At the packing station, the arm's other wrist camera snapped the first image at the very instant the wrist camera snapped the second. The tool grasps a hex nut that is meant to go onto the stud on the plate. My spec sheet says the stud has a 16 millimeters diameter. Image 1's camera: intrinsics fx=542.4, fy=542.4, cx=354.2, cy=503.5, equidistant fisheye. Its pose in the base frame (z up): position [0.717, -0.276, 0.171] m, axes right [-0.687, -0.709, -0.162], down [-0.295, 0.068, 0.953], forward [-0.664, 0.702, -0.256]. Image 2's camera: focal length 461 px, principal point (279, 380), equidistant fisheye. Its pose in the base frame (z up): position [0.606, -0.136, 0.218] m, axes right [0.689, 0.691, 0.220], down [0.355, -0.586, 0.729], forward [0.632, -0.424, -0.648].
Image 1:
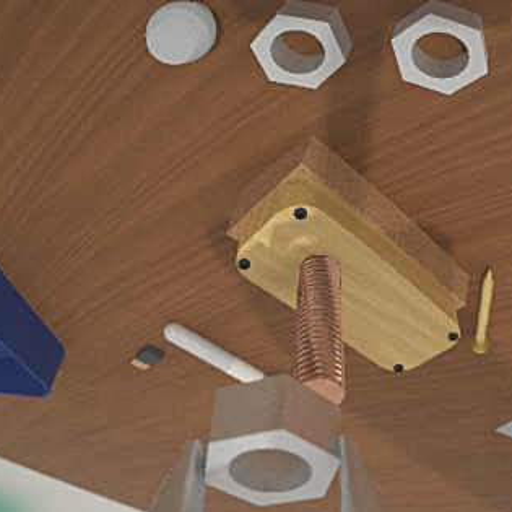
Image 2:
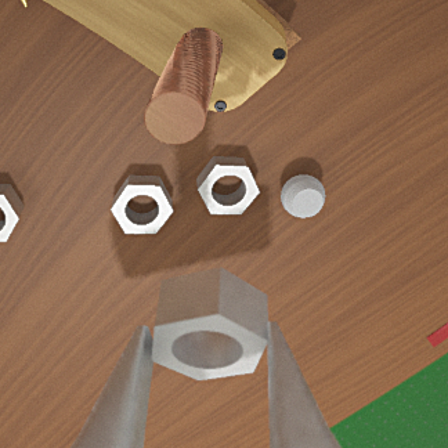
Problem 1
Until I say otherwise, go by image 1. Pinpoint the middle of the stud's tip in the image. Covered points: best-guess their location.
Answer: (318, 396)

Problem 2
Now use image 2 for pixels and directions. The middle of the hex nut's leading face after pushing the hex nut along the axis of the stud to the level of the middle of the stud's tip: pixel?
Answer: (218, 222)

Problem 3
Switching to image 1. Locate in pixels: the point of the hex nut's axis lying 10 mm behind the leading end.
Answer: (270, 456)

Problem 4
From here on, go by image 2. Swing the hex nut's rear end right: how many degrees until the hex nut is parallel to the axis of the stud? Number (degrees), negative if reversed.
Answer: -1.0

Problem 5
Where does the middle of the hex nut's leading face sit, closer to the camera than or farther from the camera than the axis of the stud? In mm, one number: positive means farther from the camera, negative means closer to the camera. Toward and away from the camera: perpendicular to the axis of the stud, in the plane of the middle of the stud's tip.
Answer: +32

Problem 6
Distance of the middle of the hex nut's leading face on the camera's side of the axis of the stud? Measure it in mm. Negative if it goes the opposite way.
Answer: -32

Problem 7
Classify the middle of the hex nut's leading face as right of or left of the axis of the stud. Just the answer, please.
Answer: right

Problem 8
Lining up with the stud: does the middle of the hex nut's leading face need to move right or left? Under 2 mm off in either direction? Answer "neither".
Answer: left

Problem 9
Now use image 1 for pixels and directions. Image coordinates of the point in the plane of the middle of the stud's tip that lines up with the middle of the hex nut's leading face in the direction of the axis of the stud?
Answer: (279, 313)

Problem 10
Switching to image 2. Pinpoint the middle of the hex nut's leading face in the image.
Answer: (210, 304)

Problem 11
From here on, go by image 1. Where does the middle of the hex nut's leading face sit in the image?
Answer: (273, 417)

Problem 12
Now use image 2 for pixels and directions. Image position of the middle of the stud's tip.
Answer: (173, 119)

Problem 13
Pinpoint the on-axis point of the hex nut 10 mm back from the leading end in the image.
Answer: (207, 338)

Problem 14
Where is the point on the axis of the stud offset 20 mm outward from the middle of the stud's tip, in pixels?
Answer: (160, 161)

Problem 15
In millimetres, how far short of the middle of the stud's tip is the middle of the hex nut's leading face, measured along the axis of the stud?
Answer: 32 mm

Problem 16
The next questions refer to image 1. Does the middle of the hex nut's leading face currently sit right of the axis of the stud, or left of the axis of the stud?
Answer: left

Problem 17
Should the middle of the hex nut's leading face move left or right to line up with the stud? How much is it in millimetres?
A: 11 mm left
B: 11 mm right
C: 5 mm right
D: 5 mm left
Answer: B

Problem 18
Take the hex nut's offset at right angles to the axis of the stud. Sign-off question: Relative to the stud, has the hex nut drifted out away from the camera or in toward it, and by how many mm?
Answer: In toward the camera, 34 mm

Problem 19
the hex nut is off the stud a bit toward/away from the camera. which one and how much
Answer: toward, 34 mm

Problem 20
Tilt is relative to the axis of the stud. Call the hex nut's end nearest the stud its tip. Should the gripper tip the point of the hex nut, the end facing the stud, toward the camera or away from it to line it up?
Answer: Toward the camera

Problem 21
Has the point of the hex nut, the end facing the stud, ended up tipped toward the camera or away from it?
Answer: Away from it
